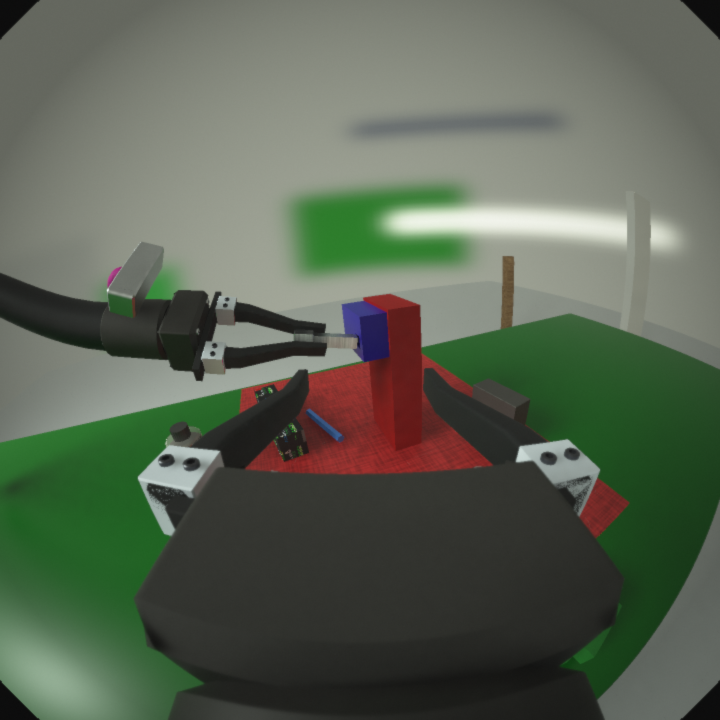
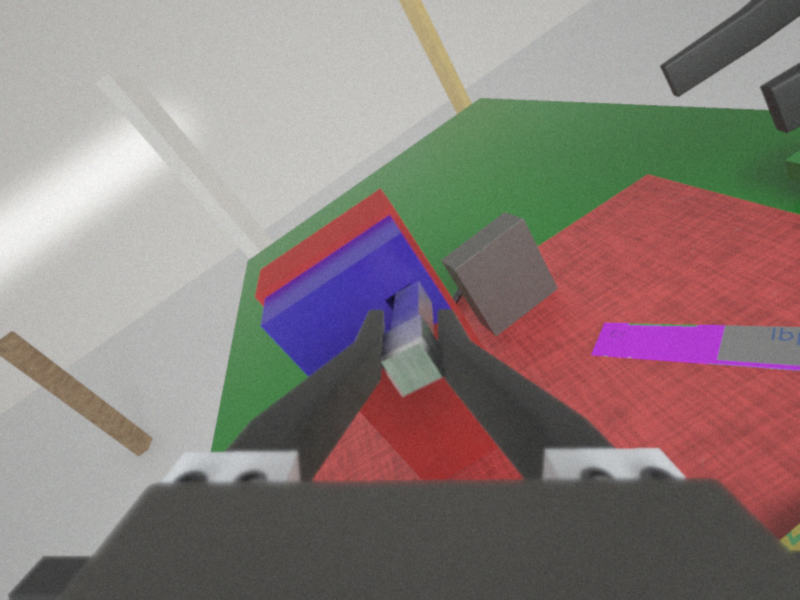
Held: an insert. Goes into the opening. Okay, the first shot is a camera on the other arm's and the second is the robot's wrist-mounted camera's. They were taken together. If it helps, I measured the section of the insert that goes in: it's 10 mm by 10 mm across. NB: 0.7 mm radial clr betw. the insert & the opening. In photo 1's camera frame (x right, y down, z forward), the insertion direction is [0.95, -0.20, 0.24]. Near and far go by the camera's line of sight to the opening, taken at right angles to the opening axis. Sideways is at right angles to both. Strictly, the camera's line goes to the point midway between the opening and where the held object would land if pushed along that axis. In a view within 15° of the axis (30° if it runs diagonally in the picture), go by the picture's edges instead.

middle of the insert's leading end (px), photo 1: (356, 341)
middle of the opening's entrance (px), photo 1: (357, 341)
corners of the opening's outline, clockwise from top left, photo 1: (355, 333), (358, 336), (360, 349), (356, 345)
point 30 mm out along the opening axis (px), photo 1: (324, 347)
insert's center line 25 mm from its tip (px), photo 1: (327, 340)
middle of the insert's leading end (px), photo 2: (413, 297)
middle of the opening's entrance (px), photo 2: (405, 303)
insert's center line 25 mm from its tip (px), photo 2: (413, 325)
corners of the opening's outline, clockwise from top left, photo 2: (385, 300), (410, 284), (425, 305), (400, 321)
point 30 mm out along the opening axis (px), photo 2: (423, 343)
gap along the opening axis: 2 mm
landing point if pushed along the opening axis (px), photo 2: (412, 295)
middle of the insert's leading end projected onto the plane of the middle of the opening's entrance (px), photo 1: (358, 341)
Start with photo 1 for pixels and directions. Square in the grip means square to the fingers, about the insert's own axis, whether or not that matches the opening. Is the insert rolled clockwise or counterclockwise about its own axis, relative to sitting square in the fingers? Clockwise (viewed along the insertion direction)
counterclockwise
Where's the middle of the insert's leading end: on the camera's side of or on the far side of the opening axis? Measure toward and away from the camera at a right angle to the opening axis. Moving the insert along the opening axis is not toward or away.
camera's side
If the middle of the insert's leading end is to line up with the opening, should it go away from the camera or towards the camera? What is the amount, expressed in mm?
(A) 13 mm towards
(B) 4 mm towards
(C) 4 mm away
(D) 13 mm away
C
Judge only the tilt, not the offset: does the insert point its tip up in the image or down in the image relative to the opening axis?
down
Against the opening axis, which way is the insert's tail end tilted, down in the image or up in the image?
up
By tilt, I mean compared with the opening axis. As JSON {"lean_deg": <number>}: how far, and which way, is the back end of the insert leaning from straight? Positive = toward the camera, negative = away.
{"lean_deg": -5}
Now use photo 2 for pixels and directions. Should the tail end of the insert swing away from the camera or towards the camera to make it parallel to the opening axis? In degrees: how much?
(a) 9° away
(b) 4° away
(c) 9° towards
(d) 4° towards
a
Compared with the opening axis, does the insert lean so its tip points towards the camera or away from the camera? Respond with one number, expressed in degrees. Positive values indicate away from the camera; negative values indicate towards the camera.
+9
